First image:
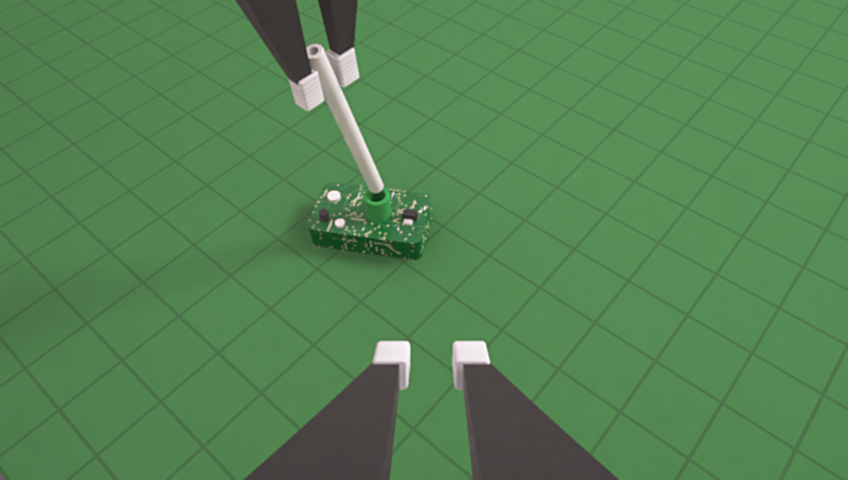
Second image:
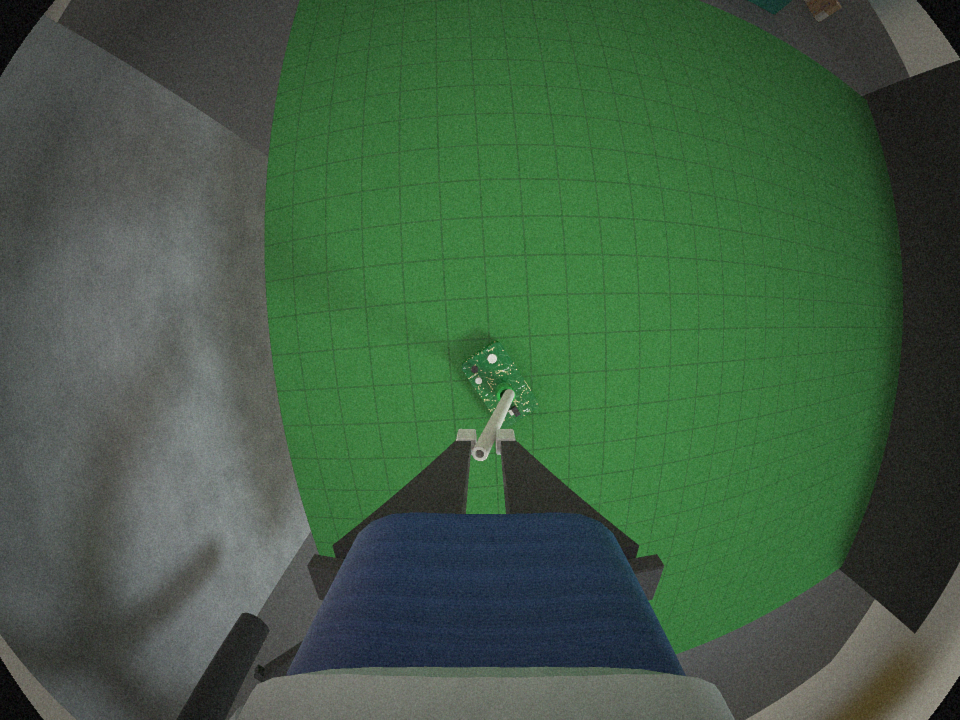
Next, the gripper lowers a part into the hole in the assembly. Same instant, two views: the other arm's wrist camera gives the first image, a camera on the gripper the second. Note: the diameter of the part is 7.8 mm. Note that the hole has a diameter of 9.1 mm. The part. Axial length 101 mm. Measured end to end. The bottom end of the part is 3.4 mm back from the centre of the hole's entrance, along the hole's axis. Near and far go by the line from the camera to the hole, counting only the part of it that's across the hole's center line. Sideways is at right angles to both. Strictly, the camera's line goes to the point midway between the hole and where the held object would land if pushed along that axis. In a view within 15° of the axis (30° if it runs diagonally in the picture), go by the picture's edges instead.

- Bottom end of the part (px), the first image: (376, 186)
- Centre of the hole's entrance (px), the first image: (376, 195)
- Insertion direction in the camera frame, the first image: [0.03, 0.64, 0.77]
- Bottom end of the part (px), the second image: (509, 394)
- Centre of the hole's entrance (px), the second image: (506, 395)
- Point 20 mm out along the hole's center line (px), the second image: (508, 402)
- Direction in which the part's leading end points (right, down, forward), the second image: [0.20, -0.20, 0.96]
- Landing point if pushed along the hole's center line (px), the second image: (508, 393)
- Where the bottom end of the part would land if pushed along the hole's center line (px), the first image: (376, 191)
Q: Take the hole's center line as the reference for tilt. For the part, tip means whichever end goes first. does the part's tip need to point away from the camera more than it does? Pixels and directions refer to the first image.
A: no
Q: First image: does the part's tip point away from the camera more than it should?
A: yes
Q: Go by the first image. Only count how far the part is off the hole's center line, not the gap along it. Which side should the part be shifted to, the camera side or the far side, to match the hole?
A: The camera side, 2.8 mm.
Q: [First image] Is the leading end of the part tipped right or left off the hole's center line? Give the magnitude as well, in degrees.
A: Right, 10°
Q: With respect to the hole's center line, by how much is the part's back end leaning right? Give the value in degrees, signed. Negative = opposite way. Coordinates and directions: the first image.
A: -10
